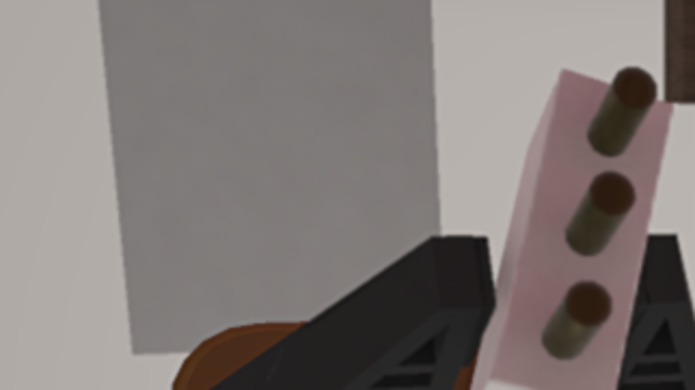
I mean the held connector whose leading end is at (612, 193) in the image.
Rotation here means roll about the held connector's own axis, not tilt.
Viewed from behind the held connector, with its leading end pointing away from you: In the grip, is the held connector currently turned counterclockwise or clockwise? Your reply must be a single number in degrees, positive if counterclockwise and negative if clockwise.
18.5
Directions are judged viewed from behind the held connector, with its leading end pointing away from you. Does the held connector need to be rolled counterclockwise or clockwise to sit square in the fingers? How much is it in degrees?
18.5 degrees clockwise
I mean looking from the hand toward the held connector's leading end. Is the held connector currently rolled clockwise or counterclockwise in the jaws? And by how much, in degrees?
18.5 degrees counterclockwise
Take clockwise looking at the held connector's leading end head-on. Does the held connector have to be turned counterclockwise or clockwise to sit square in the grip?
Counterclockwise
